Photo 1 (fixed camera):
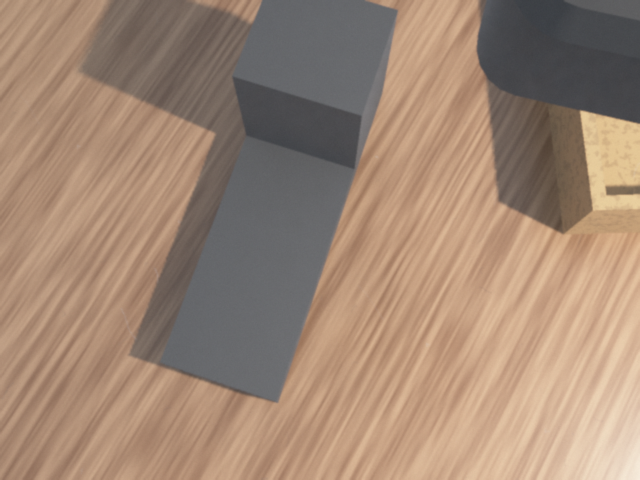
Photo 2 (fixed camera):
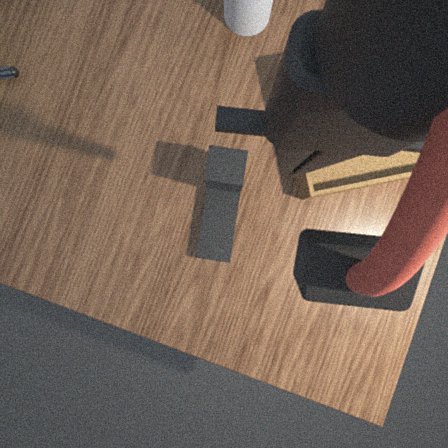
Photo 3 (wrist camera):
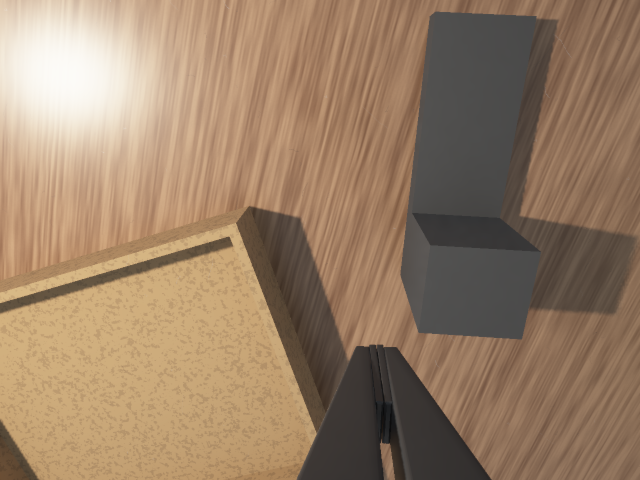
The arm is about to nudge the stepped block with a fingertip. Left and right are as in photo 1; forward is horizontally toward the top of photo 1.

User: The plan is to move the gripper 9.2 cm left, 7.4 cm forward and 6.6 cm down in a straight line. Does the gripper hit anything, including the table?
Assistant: No
